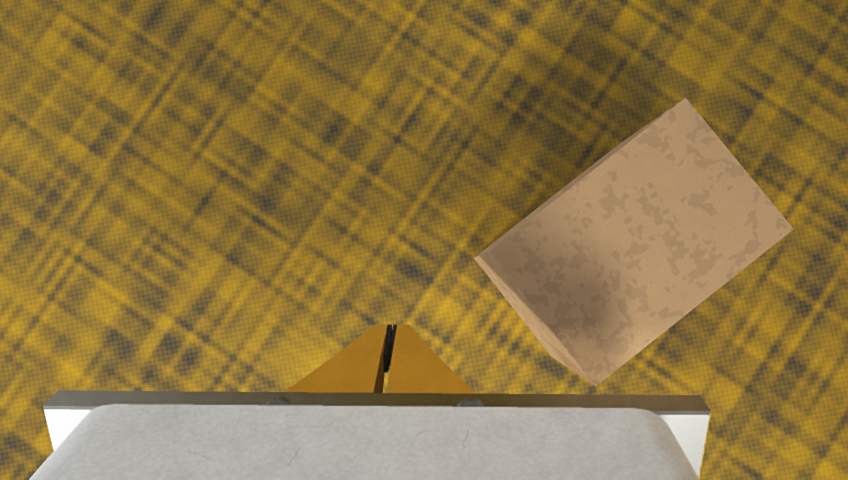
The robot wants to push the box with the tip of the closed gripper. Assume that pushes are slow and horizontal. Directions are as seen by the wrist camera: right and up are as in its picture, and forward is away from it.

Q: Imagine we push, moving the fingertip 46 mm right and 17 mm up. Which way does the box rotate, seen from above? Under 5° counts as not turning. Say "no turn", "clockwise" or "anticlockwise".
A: no turn
